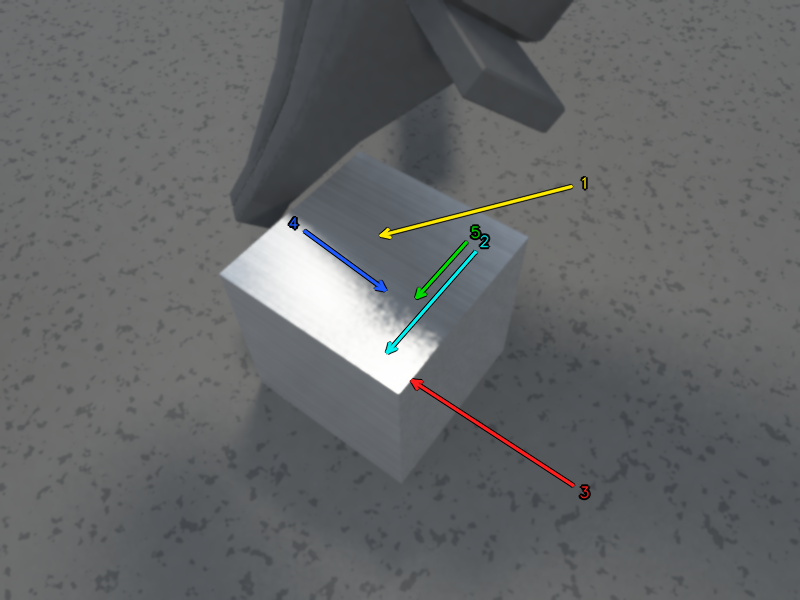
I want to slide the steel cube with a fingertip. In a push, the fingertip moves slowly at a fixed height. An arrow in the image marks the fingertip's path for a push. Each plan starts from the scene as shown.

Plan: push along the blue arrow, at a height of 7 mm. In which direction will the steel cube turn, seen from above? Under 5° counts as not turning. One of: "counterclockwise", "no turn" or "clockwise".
clockwise

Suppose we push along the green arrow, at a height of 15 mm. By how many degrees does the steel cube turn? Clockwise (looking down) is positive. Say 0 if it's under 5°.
0

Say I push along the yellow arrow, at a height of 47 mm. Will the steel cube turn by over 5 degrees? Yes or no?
Yes
